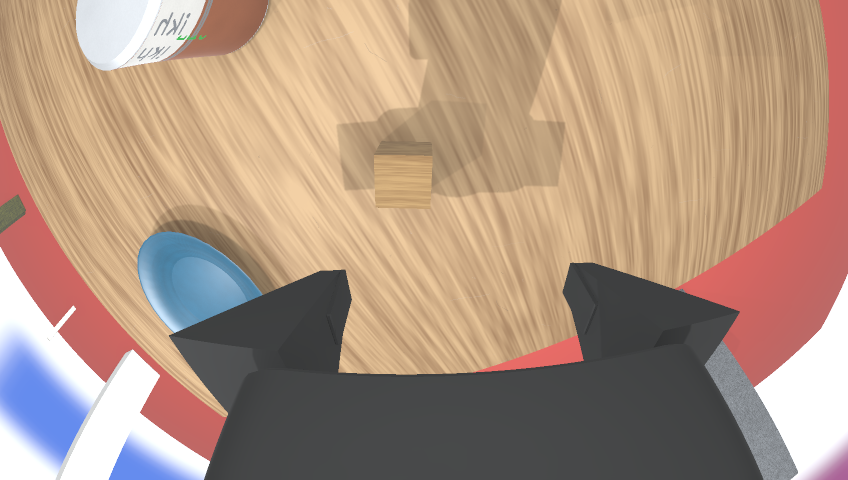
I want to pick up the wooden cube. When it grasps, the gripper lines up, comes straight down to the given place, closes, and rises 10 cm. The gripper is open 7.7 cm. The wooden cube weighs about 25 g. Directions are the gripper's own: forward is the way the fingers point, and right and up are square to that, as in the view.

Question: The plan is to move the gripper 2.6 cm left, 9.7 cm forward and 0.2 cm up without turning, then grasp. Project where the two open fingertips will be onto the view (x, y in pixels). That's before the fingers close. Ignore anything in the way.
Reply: (340, 182) and (466, 177)

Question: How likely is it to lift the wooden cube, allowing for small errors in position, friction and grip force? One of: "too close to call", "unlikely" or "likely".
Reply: too close to call
